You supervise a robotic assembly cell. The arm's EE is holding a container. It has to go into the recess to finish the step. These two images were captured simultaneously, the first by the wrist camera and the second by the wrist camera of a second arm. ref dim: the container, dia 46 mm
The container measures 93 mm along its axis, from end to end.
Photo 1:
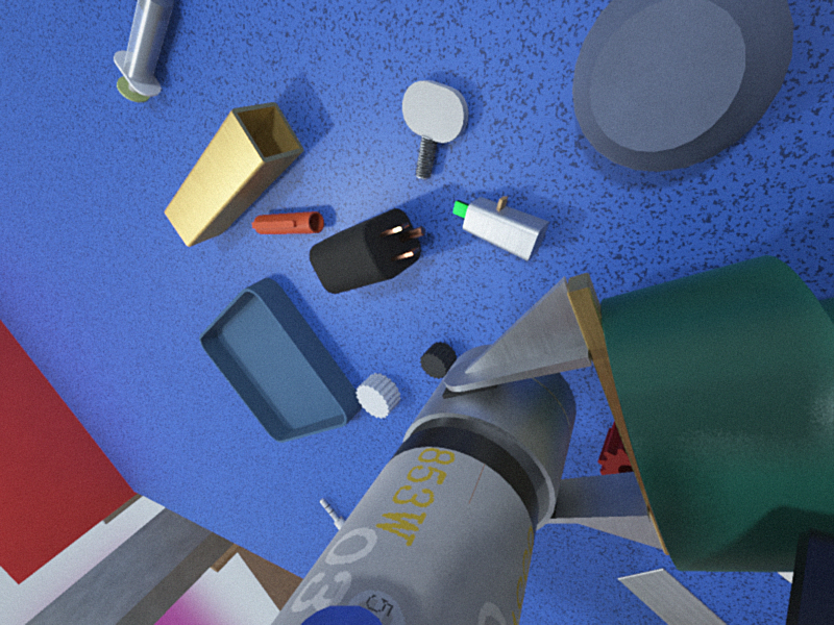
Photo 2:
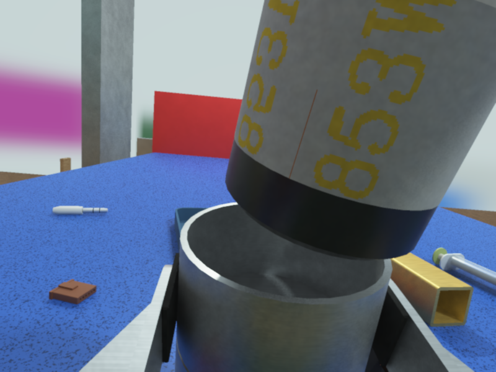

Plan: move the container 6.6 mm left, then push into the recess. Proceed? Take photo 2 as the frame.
Not yet. Tilt the container's rear end 9° left and 5° farther from the camera, pivoting on its leading end. Then make that move, and guide it straight in.
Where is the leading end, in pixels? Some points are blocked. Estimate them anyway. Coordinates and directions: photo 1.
(462, 489)
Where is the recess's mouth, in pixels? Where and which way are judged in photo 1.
(472, 477)
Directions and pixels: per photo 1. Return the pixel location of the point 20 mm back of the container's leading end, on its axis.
(440, 539)
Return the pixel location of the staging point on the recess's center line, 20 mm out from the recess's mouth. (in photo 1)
(449, 527)
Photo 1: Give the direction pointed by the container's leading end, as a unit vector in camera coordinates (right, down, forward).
[0.38, -0.31, 0.87]
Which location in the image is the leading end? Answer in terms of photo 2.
(315, 204)
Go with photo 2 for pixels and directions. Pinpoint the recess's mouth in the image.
(283, 236)
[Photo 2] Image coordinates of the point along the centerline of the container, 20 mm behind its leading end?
(344, 125)
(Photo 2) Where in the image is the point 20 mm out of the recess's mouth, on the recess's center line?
(294, 163)
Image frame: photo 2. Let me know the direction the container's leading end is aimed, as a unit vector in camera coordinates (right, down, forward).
[-0.23, 0.89, 0.39]
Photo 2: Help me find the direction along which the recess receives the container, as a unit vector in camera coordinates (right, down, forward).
[-0.10, 0.95, 0.29]
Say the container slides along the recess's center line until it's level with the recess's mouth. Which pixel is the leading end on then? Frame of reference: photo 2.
(308, 244)
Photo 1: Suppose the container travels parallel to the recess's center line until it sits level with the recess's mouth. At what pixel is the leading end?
(474, 463)
